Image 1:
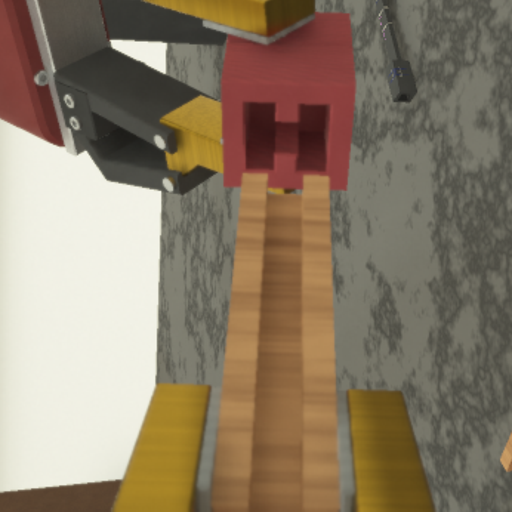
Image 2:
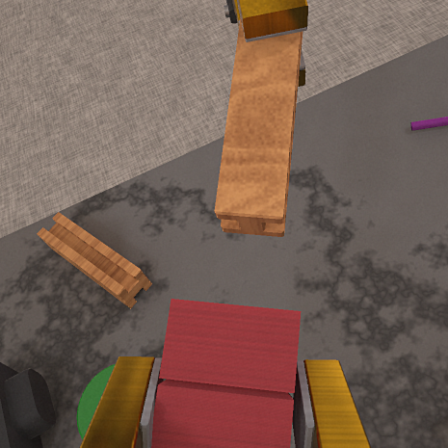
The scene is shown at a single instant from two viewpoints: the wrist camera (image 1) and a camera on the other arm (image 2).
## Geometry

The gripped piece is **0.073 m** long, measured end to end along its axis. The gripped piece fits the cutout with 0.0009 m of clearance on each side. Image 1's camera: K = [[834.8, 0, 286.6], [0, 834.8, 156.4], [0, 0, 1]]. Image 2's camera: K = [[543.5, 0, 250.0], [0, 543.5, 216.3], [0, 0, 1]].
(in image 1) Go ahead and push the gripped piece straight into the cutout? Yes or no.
Yes. It's lined up and straight, so push it straight in.
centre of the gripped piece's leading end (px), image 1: [284, 205]
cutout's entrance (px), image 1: [286, 139]
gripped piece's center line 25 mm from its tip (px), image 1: [282, 292]
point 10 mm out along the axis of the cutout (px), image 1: [286, 165]
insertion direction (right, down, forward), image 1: [0.02, -0.61, 0.79]
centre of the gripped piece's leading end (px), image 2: [250, 226]
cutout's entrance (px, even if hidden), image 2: [241, 313]
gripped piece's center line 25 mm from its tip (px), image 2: [260, 141]
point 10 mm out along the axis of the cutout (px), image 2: [245, 275]
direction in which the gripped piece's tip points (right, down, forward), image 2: [-0.11, 0.95, -0.30]
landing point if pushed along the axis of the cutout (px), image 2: [241, 313]
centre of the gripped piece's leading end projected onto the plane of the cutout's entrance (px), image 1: [286, 139]
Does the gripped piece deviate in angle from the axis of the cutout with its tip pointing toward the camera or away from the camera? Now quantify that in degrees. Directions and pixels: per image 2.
0°
